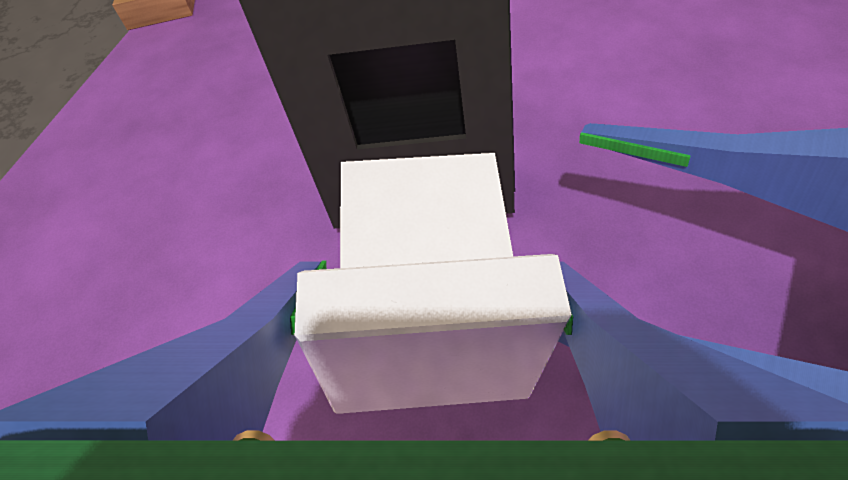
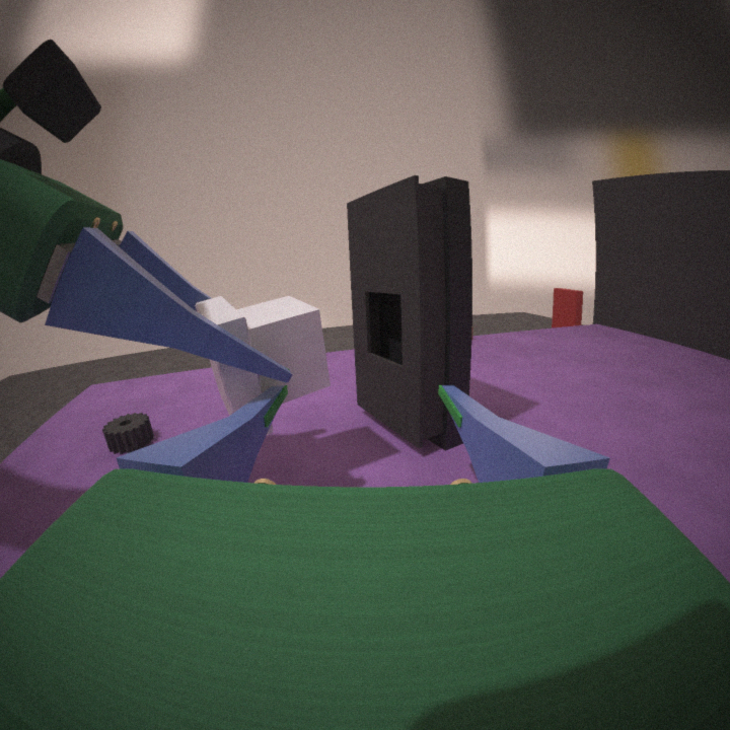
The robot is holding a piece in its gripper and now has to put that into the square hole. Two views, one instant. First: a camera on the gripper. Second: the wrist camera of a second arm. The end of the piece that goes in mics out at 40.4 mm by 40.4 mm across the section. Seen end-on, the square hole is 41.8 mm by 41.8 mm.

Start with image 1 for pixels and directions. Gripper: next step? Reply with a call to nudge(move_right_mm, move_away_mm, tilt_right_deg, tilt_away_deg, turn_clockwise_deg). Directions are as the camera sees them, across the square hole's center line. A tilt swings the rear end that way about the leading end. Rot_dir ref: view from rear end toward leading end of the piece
nudge(-6.7, 2.2, -5, -7, -8)
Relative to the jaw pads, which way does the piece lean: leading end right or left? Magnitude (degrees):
Left, 5°
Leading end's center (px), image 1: (419, 202)
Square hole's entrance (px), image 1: (401, 99)
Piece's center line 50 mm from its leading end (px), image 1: (433, 367)
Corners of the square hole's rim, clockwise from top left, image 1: (327, 54), (455, 39), (466, 138), (356, 149)
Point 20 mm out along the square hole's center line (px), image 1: (399, 138)
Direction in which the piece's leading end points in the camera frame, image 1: [-0.08, -0.84, 0.53]
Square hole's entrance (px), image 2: (382, 326)
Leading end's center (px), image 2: (308, 338)
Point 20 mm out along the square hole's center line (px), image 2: (353, 330)
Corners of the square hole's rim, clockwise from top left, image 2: (365, 291), (400, 294), (402, 367), (367, 353)
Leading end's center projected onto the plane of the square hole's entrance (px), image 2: (388, 326)
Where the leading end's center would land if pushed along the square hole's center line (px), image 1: (420, 95)
